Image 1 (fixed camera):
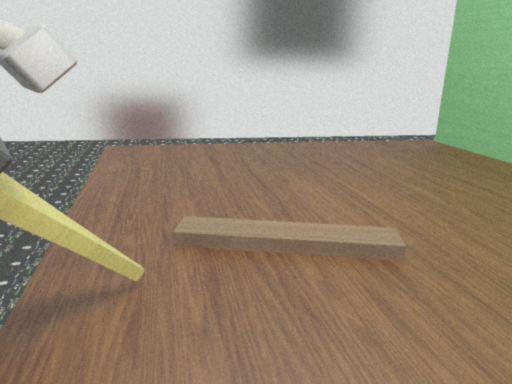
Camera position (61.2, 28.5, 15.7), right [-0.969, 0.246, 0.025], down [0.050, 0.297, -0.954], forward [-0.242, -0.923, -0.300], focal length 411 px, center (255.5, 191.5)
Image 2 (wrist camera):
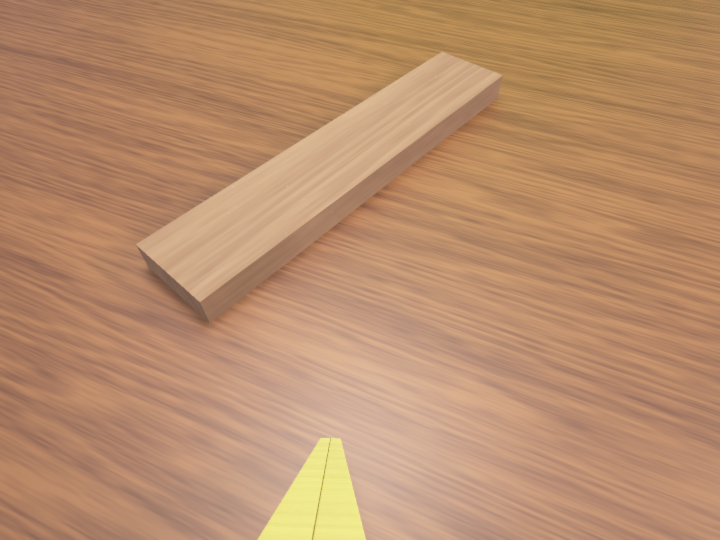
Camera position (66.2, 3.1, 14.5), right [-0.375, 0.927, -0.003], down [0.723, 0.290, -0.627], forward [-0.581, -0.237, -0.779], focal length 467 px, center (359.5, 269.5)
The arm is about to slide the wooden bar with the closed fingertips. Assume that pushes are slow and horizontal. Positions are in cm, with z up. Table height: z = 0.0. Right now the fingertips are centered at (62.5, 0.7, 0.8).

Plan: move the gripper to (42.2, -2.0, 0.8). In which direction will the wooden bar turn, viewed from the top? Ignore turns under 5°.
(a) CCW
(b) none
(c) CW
a

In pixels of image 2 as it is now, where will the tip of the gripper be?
(437, 84)

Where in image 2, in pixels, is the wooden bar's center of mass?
(352, 156)

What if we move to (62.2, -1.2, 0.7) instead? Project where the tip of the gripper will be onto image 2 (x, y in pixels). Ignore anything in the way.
(278, 420)

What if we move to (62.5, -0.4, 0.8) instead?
(298, 438)

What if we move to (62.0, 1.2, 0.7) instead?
(354, 442)

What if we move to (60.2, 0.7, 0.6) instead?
(360, 387)
